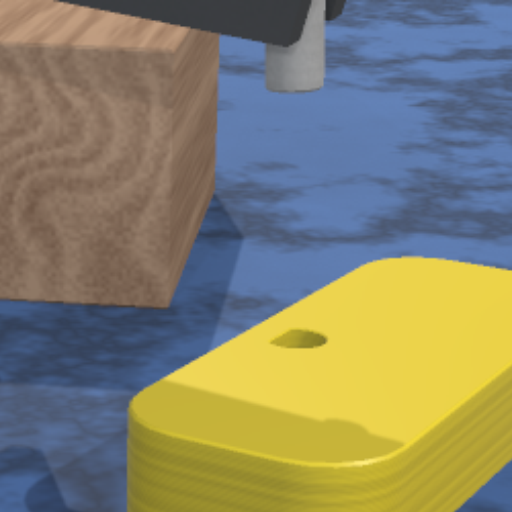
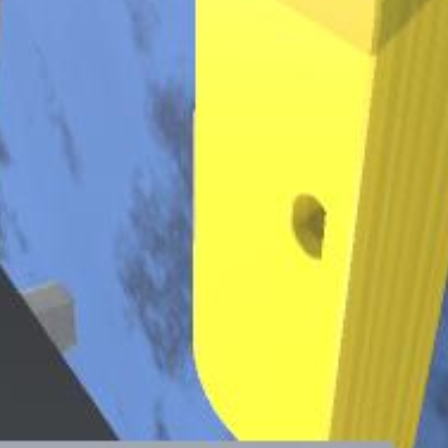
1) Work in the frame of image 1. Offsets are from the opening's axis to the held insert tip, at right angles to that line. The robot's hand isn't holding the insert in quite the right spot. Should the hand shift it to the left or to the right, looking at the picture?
It should shift it to the right.

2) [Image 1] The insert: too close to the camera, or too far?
Too far

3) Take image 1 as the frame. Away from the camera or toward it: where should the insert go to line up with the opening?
Toward it

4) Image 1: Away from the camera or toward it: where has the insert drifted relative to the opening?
Away from it
